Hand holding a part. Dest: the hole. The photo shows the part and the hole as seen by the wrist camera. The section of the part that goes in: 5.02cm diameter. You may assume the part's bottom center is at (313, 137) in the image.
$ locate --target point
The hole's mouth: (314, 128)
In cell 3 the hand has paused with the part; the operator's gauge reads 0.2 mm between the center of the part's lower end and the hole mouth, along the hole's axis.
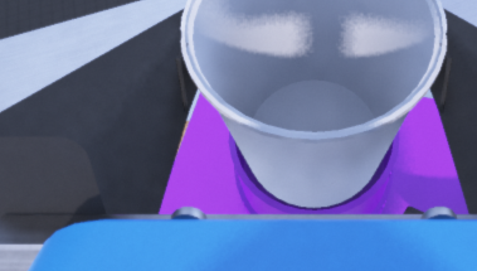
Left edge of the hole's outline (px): (235, 128)
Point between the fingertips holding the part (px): (313, 26)
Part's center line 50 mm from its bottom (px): (313, 61)
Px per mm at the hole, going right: 2.7
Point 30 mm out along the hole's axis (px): (314, 87)
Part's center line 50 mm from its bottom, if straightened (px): (313, 62)
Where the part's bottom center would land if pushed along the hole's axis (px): (313, 137)
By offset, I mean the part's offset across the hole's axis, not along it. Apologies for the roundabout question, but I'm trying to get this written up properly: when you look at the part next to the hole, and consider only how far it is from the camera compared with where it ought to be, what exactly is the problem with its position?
It's too close to the camera
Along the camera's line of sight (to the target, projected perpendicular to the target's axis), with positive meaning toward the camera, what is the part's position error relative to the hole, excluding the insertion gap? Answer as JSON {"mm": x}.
{"mm": 3.8}
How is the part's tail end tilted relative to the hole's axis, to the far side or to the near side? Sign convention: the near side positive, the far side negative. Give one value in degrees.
0
